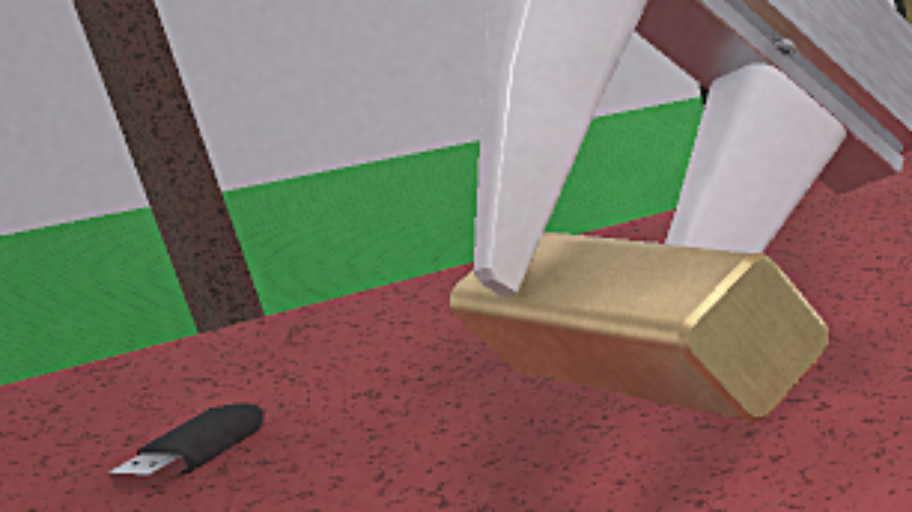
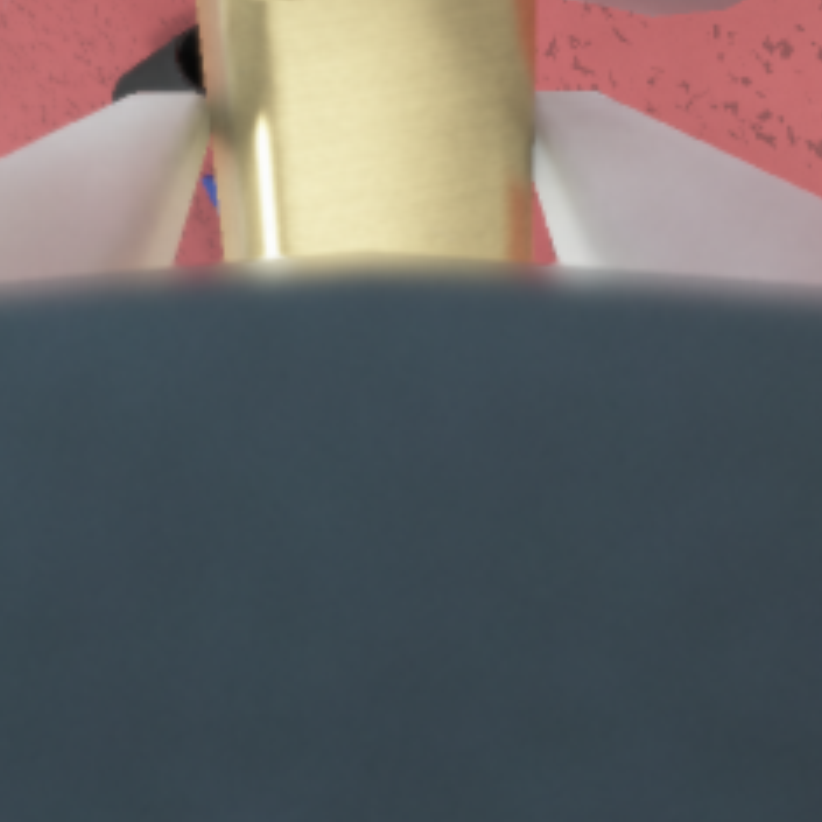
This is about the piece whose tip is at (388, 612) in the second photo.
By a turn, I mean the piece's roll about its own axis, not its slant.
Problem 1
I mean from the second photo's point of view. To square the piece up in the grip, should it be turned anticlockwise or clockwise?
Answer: clockwise

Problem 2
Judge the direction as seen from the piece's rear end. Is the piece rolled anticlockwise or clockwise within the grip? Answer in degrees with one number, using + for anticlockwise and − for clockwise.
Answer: 14

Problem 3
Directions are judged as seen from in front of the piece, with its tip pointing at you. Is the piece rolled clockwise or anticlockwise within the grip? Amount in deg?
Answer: 14 deg clockwise

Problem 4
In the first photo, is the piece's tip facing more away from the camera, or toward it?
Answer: toward
